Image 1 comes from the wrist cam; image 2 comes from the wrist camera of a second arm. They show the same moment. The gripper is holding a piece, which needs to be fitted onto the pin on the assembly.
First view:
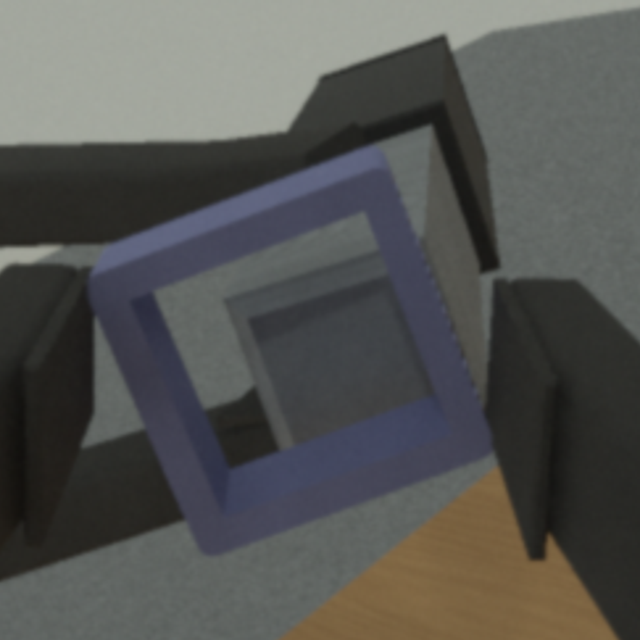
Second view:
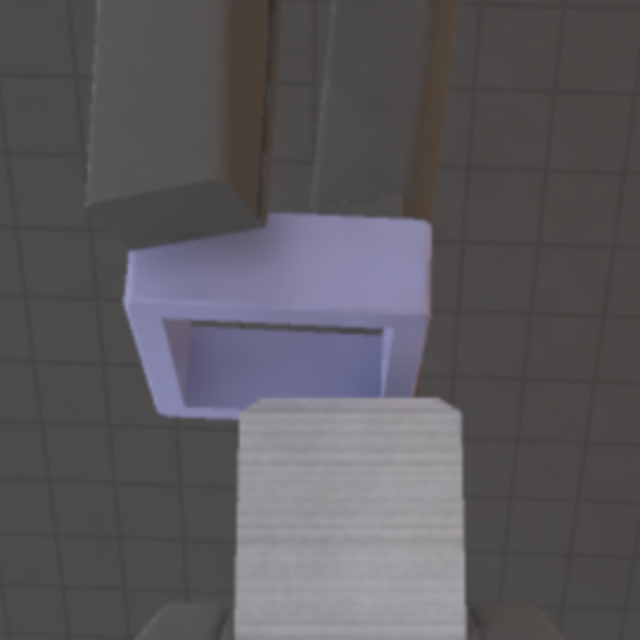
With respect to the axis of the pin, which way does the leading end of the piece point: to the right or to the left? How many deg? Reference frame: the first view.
6° left

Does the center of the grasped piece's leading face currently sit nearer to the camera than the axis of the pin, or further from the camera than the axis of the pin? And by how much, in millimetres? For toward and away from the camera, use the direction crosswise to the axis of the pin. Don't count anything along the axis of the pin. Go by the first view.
3.9 mm nearer

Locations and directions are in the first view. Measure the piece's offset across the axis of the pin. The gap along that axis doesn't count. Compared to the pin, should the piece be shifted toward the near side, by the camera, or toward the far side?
Toward the far side, 3.9 mm.

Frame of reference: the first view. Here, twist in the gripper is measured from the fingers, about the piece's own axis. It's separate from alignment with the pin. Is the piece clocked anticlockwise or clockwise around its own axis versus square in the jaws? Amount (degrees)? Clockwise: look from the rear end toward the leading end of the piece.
23° anticlockwise

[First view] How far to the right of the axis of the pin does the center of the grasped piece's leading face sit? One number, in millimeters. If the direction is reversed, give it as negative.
-6.4

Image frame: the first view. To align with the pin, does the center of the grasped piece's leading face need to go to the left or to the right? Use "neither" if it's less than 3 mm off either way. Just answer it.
Right

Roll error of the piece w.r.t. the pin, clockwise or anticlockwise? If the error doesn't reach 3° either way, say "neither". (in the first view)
neither

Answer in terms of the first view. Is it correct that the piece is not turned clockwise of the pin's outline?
Yes
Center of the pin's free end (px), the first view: (355, 372)
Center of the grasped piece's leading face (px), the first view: (293, 330)
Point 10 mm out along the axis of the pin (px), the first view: (347, 414)
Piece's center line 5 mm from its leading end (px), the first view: (292, 350)
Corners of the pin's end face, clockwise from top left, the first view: (246, 318), (409, 267), (465, 425), (304, 472)
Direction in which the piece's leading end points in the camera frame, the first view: [-0.01, -0.19, 0.98]
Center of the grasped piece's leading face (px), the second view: (280, 371)
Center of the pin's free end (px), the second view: (350, 422)
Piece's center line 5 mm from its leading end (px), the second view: (283, 324)
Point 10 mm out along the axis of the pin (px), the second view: (350, 326)
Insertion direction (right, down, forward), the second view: [0.00, 0.97, -0.23]
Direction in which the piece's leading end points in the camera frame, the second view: [-0.04, 0.95, -0.32]
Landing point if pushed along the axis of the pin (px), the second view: (279, 412)
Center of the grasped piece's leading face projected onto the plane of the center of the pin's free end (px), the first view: (298, 315)
